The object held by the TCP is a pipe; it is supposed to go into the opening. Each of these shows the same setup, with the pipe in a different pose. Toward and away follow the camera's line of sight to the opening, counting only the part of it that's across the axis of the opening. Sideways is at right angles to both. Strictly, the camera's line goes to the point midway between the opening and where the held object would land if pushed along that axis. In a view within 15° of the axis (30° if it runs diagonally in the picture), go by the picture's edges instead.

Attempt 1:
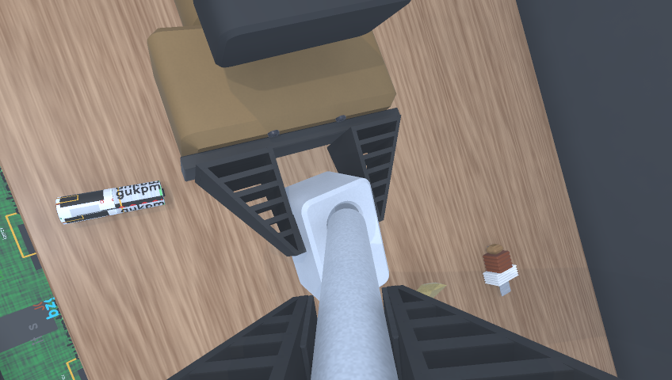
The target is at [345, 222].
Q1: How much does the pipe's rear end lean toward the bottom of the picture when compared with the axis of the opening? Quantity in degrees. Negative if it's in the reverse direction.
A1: 18
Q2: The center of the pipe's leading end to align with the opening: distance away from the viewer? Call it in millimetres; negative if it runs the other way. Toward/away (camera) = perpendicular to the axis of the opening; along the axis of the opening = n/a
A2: 2
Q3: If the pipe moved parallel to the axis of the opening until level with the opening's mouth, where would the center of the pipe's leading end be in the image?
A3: [341, 224]

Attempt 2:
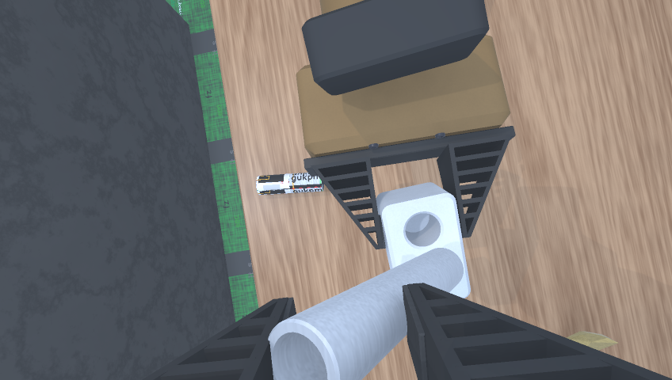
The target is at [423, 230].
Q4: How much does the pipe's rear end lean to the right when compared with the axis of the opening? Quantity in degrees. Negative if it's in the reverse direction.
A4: -31
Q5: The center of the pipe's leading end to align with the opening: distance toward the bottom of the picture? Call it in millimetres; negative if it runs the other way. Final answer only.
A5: -6
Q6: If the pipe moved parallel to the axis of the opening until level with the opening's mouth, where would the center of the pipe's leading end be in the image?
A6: [424, 242]

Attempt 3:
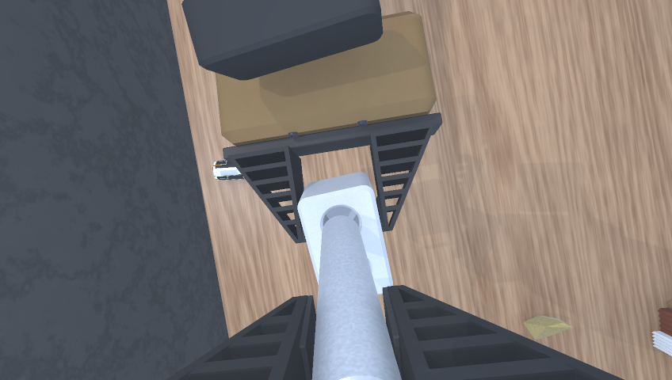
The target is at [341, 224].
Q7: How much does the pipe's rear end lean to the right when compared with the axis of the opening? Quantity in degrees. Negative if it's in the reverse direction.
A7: 2
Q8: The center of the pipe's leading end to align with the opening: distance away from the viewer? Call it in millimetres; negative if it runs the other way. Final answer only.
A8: 0
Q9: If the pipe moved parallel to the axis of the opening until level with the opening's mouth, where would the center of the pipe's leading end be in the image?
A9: [340, 223]

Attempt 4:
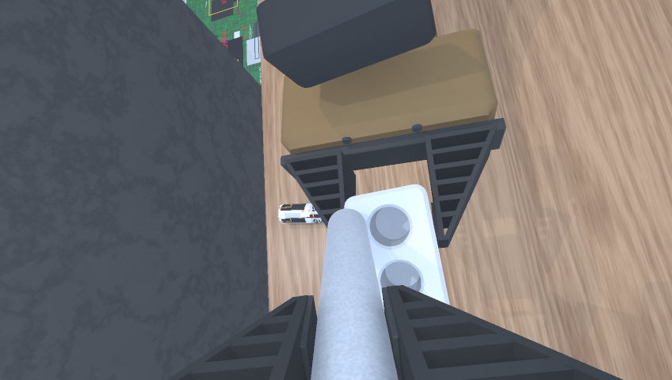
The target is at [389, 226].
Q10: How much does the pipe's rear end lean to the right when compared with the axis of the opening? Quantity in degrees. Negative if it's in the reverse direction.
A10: 12
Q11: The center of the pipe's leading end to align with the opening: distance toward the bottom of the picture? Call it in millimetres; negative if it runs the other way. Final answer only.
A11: 0
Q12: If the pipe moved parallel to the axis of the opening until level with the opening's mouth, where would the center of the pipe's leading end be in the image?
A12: [349, 225]

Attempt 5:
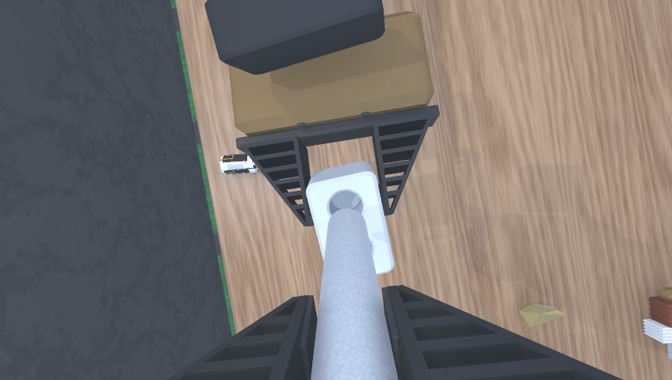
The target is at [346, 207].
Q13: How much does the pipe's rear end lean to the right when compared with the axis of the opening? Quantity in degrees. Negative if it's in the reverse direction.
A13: 0
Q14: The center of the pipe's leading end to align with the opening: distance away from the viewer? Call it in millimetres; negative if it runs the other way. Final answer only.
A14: 0
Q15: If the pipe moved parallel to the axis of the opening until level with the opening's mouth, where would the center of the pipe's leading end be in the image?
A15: [346, 207]

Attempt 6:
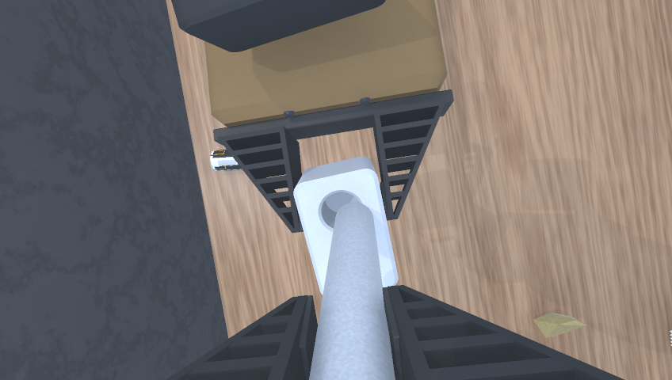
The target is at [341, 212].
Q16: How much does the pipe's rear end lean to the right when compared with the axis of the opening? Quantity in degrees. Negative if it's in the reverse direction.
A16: -2
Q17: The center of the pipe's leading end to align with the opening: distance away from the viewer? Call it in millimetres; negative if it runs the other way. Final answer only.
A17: -4
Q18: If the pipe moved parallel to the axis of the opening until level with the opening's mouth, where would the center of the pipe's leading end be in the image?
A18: [354, 220]
